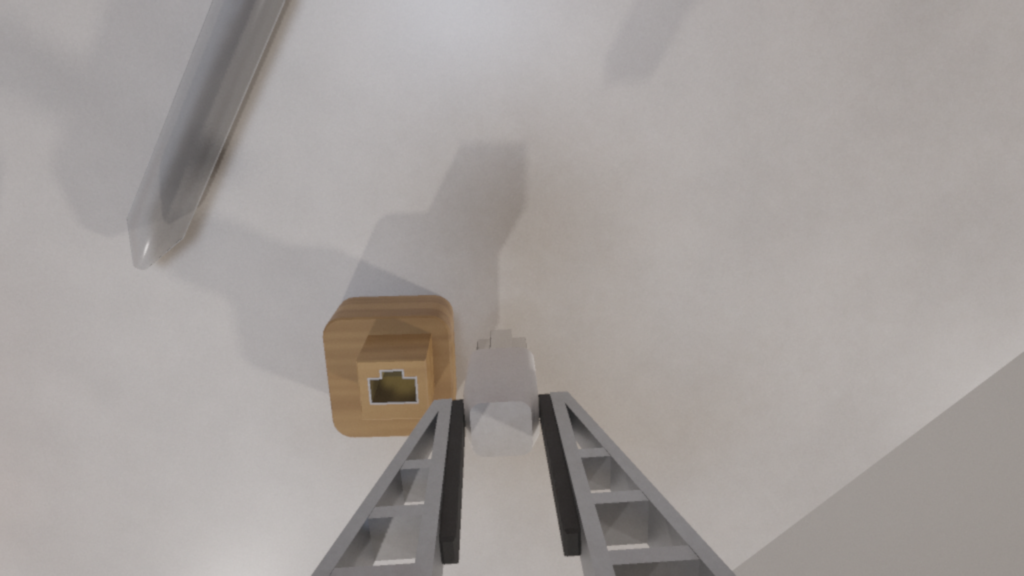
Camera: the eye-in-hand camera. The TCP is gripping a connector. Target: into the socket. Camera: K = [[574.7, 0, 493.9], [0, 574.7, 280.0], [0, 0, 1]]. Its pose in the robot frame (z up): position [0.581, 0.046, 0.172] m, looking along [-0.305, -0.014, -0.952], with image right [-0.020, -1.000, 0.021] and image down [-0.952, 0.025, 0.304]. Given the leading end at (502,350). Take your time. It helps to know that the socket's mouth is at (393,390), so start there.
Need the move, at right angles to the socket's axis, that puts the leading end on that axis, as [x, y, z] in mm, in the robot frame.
[-14.4, 28.7, 0.0]

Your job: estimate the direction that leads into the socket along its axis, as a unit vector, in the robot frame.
[0.00, 0.00, -1.00]

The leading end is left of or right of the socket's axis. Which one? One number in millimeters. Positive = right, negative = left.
26.0

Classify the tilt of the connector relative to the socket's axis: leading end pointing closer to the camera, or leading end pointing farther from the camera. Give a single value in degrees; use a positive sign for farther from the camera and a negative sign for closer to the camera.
1.5

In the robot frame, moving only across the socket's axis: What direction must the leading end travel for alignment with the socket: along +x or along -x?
-x

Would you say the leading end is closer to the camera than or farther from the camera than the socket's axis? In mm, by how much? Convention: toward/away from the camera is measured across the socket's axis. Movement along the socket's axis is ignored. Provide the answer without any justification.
Closer, 18.9 mm

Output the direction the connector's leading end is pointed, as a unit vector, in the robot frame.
[-0.03, -0.04, -1.00]

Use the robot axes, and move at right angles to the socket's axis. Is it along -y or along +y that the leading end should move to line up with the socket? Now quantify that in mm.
+y, 28.7 mm

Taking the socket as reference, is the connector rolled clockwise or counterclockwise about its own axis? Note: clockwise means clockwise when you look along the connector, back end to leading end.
Counterclockwise

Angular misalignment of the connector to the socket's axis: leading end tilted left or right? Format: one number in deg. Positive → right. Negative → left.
2.4

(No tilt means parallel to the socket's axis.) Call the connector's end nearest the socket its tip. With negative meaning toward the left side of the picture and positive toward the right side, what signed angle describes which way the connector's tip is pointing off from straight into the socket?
+2.4°
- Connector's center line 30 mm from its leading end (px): (501,410)
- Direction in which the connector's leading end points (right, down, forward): [0.02, -0.27, 0.96]
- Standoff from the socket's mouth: 7.9 mm
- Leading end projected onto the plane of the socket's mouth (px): (501,337)
